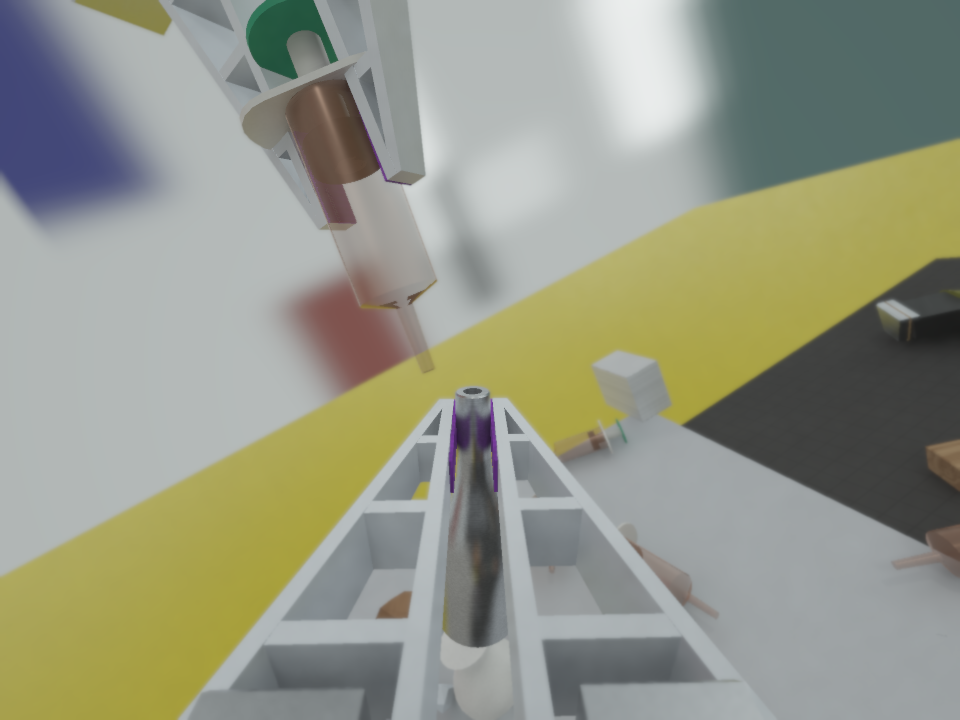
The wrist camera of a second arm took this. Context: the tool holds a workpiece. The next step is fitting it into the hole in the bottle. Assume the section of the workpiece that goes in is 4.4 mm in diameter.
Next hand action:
Tilt the workpiece's tail end 18 degrees right and 11 degrees closer to the camera, pivoting on its leading end. Move the workpiece 10.8 mm right and 1.9 mm farther from the camera. Then push it straight in.
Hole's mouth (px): (472, 391)
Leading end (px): (428, 371)
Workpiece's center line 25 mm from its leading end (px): (391, 274)
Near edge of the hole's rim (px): (473, 394)
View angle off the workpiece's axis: 86 degrees
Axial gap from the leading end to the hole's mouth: 6.3 mm
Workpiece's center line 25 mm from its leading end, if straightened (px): (423, 266)
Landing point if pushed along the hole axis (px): (430, 395)
